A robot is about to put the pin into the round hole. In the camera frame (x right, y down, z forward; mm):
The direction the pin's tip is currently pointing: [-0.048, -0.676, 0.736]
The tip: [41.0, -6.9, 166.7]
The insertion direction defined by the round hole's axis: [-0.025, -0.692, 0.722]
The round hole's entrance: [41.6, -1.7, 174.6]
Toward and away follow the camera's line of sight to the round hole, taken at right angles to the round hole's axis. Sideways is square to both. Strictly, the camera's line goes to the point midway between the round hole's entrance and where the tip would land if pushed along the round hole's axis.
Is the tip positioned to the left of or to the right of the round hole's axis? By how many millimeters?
Right, 2.7 mm

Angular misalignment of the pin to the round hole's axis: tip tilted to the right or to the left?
Left

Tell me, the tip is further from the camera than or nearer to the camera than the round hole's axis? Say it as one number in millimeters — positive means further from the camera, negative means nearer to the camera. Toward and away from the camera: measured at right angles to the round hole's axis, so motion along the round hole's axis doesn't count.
-8.9

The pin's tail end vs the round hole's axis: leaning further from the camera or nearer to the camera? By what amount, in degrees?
Nearer, 1°
